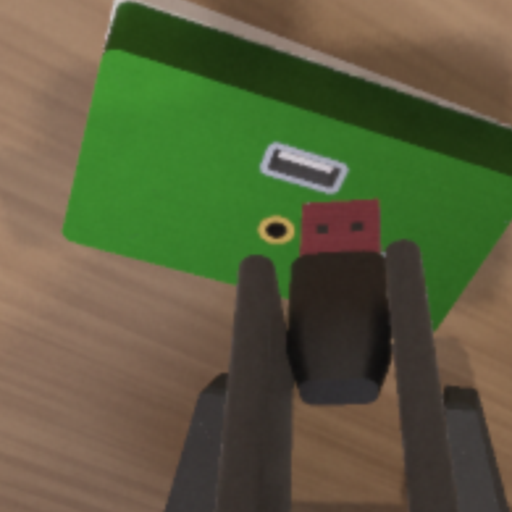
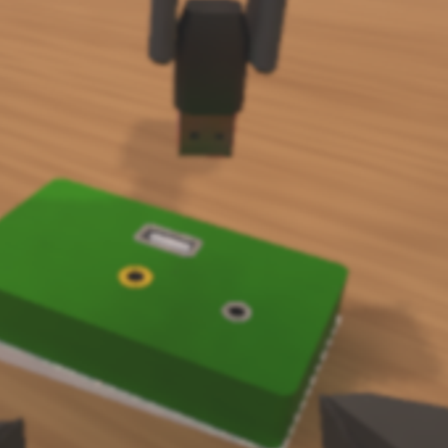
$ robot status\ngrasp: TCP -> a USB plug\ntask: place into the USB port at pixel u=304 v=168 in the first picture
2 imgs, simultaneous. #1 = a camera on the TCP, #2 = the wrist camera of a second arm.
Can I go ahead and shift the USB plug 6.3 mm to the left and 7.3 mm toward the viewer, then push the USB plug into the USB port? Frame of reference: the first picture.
No. That move goes the wrong way. Tilt the USB plug's back end 8° toward the viewer, pivoting on its tip. Twist it 27° clockwise, as seen from its back end. Shift the USB plug 6.3 mm to the left and 7.3 mm away from the viewer. Then guide it straight in.
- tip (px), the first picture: (341, 209)
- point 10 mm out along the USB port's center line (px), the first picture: (302, 205)
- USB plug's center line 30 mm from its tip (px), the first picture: (338, 372)
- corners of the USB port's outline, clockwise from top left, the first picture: (275, 147), (341, 168), (332, 188), (266, 168)
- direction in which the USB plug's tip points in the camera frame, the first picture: [0.01, -0.83, 0.56]
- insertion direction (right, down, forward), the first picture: [0.00, -0.74, 0.67]
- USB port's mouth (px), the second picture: (168, 240)
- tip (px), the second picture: (204, 152)
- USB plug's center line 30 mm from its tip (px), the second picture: (213, 21)
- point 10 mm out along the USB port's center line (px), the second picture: (170, 202)
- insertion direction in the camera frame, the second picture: [-0.08, 0.82, 0.56]
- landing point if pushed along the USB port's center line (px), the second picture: (198, 225)
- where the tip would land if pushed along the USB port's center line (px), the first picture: (341, 134)
